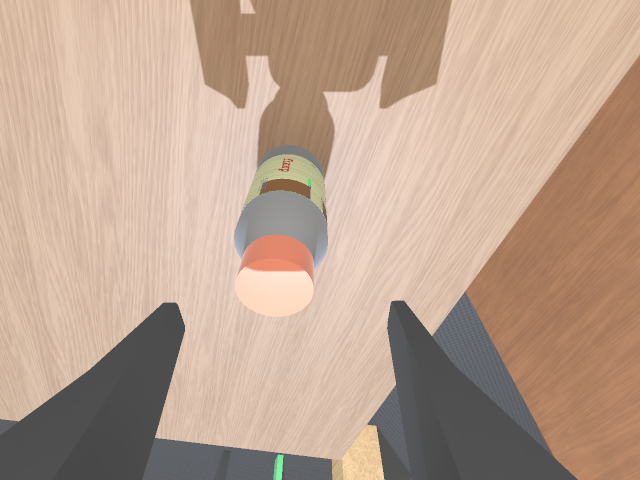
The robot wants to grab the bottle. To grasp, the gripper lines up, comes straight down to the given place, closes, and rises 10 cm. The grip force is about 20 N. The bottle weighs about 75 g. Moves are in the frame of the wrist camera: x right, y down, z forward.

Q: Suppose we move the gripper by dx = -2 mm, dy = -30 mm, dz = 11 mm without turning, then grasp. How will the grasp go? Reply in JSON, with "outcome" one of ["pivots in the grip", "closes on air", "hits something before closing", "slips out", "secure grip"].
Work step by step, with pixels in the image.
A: Open fingertips: (187, 224) and (376, 223)
Their height above the table: 84 mm
Way in: clear.
The fingers overlap it by 12 mm from their tips.
They meet a corner or a slope.
That's too steep for friction to hold.
Answer: {"outcome": "slips out"}
